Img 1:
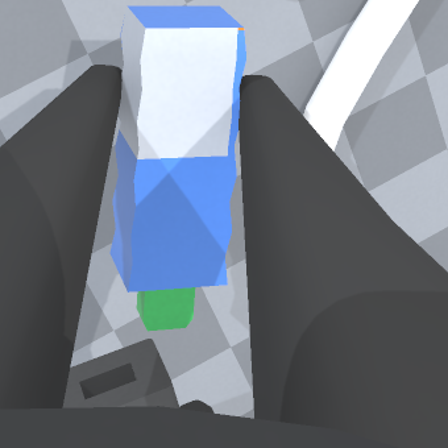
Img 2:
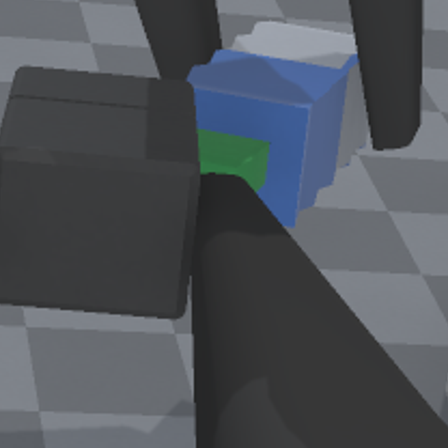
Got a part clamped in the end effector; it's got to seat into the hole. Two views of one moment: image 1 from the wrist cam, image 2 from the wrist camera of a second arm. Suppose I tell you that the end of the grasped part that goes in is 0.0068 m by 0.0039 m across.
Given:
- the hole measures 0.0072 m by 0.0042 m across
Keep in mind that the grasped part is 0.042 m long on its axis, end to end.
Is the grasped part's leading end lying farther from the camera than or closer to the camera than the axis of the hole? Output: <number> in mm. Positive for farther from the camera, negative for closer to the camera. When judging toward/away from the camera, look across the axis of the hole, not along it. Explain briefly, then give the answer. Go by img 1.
Img 1: tip at (163, 324), hole at (108, 380)
Img 2: tip at (205, 178), hole at (99, 142)
Let g be the gap along the axis, d the offset away from img 1's camera, and s the offset to the right in img 1
s ≈ 9.2 mm
In img 1 it looks 4.5 mm out along the axis: 0.82 g + 0.57 d - 0.02 s = 4.5
In img 2 it looks -2.3 mm out along the axis: 0.29 g - 0.96 d + 0.05 s = -2.3
Solving: g = 3.1 mm, d = 3.8 mm
=> 3.8
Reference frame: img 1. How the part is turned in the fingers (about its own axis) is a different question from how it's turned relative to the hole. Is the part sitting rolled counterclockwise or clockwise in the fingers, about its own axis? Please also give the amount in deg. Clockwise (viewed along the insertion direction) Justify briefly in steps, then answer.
Across its tip, its midline runs from (145, 325) to (182, 322)
Square in the fingers, that would run from (144, 322) to (183, 325)
So it's rolled about 16° counterclockwise
=> 16° counterclockwise
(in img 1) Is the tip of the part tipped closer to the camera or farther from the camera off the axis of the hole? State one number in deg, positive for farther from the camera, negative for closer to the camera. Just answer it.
-1
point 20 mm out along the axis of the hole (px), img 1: (65, 252)
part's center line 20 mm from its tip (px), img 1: (173, 185)
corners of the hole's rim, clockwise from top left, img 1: (79, 381), (130, 362), (137, 379), (84, 399)
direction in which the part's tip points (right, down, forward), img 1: [-0.08, 0.94, 0.32]
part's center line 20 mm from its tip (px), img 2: (264, 125)
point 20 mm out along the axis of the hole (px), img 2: (104, 81)
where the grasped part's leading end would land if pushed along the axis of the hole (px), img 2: (206, 189)
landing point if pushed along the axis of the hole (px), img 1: (169, 342)
